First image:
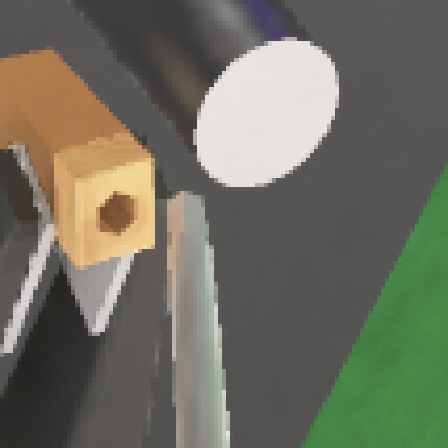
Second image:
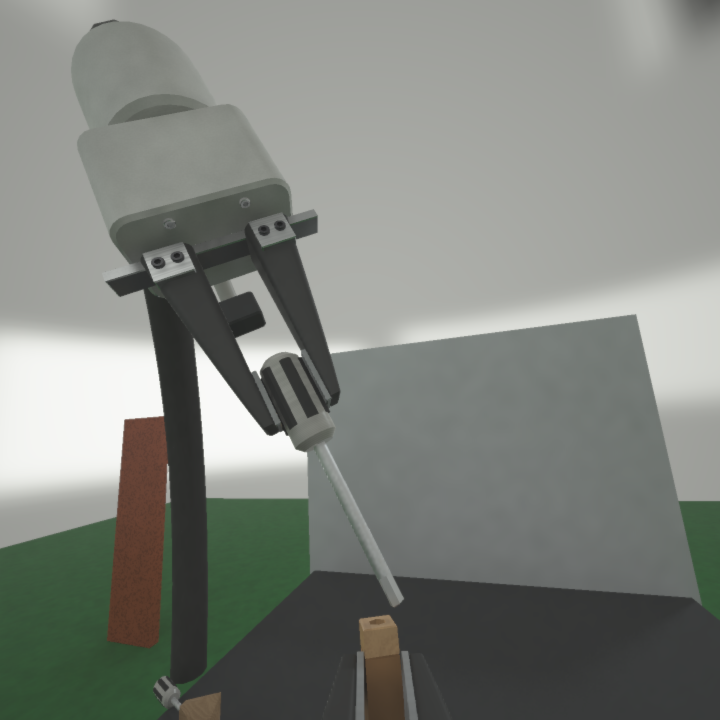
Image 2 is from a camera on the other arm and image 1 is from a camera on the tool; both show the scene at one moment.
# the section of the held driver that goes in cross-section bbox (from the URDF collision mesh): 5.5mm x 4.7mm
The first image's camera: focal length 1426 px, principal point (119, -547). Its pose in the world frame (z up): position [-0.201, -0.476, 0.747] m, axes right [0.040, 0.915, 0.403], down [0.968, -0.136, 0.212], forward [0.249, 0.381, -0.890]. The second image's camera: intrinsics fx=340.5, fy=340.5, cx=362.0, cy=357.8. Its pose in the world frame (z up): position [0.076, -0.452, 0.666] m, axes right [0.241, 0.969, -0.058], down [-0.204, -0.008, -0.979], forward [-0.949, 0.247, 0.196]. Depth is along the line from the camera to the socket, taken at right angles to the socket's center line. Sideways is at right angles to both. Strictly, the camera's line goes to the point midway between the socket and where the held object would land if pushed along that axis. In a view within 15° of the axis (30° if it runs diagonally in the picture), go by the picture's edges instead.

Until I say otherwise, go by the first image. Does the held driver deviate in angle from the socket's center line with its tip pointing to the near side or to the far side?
Far side
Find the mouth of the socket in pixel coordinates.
(116, 214)
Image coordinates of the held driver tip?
(186, 208)
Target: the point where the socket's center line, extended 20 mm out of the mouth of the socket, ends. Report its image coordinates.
(185, 297)
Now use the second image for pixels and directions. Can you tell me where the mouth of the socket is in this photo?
(377, 621)
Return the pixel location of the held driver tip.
(397, 603)
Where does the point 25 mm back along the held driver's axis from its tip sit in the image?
(364, 535)
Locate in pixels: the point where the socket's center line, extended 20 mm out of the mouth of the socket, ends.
(372, 556)
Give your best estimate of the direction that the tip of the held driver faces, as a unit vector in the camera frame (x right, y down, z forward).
[0.49, 0.82, -0.30]
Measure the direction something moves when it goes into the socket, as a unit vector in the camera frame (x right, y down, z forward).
[0.08, 0.92, -0.38]
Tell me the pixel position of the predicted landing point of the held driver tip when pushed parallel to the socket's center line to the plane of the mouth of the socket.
(399, 617)
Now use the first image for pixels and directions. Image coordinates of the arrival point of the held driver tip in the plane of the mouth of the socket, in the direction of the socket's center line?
(171, 192)
